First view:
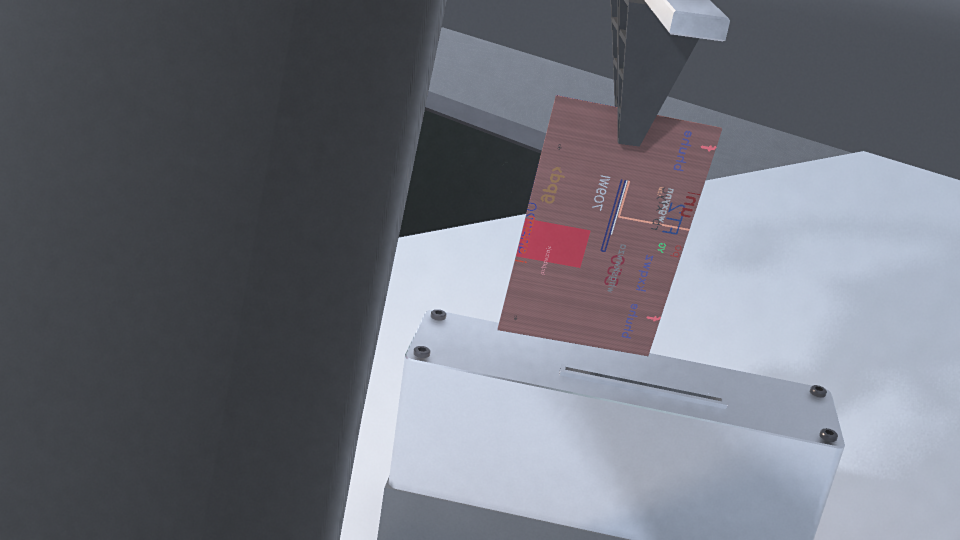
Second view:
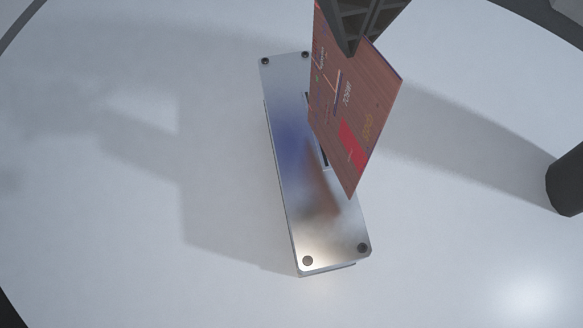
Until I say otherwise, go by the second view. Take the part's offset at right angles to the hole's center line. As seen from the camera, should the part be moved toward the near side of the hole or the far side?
far
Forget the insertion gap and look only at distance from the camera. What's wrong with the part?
Too close to the camera.
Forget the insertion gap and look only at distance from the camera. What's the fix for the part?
Move it away from the camera.
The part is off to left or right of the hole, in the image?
Right
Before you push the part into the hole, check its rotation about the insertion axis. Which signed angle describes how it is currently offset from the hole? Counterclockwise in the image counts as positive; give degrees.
+10°
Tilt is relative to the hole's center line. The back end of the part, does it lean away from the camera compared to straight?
Yes
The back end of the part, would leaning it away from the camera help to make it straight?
No
